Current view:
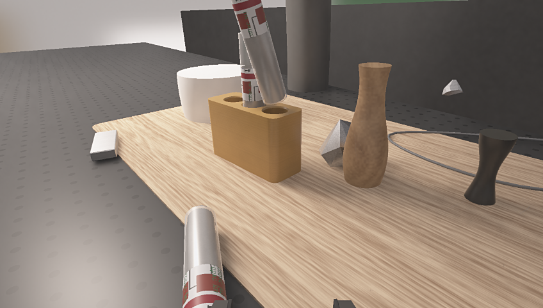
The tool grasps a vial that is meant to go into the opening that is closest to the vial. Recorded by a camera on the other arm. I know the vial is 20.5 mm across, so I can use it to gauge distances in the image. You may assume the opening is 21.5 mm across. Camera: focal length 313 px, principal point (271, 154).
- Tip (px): (275, 99)
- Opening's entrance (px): (275, 110)
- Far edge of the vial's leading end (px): (274, 95)
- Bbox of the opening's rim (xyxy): [262, 106, 287, 113]
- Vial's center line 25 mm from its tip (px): (267, 71)
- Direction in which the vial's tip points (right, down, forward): [0.27, 0.81, 0.53]
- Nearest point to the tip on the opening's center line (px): (275, 99)
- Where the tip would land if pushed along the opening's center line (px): (275, 110)
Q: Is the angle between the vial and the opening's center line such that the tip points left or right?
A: Right
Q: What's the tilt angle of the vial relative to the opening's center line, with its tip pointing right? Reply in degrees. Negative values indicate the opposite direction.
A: 14
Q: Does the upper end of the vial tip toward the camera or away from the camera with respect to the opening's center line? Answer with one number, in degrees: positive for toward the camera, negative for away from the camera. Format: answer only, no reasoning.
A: 9
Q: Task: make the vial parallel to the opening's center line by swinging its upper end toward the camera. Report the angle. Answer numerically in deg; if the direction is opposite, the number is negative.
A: -9
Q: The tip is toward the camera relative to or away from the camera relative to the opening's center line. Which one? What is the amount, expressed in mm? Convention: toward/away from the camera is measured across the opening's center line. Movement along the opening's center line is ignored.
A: Unclear from this view: somewhere between 9.0 mm toward and 4.0 mm away. A closer look or another angle would help.
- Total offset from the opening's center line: 1.0 mm
